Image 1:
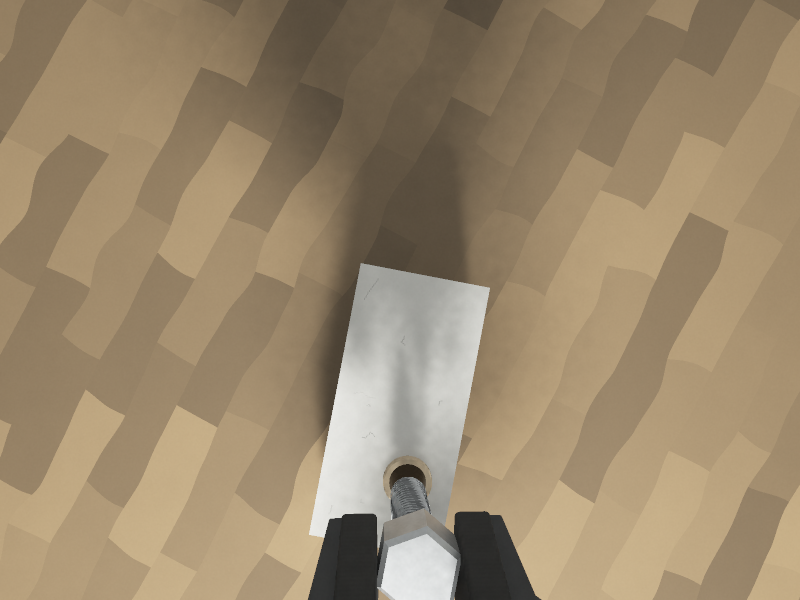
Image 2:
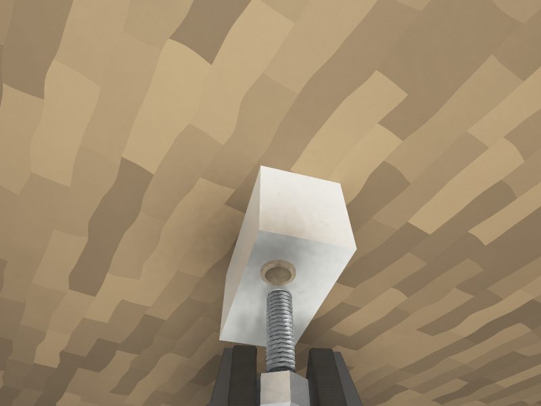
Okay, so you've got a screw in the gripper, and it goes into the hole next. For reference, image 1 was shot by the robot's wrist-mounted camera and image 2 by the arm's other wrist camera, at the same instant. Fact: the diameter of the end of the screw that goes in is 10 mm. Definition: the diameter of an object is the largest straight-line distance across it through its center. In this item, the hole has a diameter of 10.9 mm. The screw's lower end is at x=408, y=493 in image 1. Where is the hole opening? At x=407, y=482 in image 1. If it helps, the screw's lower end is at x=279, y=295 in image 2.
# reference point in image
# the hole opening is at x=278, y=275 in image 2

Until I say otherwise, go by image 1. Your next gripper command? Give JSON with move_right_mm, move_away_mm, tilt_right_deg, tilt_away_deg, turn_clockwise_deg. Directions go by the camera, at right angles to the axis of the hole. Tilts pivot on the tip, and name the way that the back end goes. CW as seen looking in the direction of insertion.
{"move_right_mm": 0.2, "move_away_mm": 0.2, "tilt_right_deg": 0, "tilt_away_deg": 0, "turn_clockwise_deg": 0}
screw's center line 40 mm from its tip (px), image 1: x=418, y=565
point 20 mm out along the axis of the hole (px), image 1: x=410, y=509
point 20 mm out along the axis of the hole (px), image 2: x=279, y=319
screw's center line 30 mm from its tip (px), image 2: x=280, y=372
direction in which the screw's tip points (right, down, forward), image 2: [0.01, -0.65, 0.76]
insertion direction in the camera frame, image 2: [0.01, -0.65, 0.76]
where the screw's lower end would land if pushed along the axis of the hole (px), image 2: x=278, y=275
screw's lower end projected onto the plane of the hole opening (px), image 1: x=406, y=482
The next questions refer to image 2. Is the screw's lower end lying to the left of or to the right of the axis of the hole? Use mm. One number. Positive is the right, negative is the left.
0.2
